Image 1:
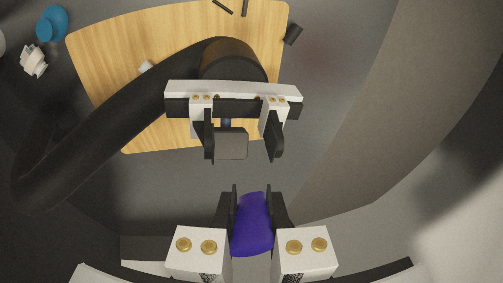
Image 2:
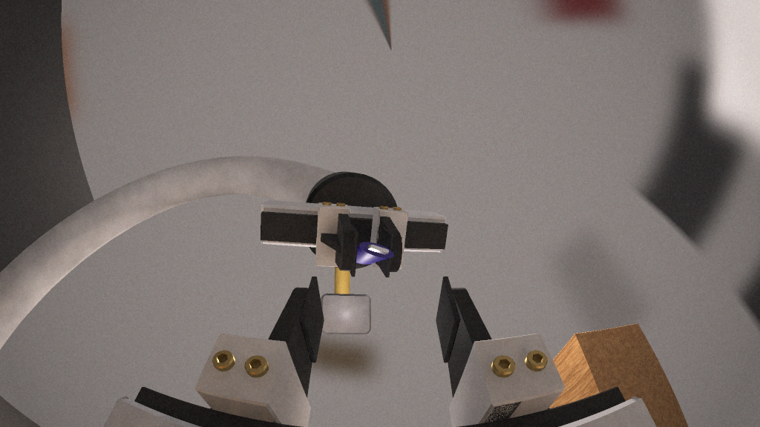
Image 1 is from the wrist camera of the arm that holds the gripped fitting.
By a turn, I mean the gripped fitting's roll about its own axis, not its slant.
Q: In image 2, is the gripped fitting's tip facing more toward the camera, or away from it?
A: toward
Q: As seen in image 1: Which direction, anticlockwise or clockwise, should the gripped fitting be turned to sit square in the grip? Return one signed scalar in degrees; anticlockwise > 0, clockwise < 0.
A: -16
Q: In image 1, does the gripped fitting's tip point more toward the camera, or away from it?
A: away
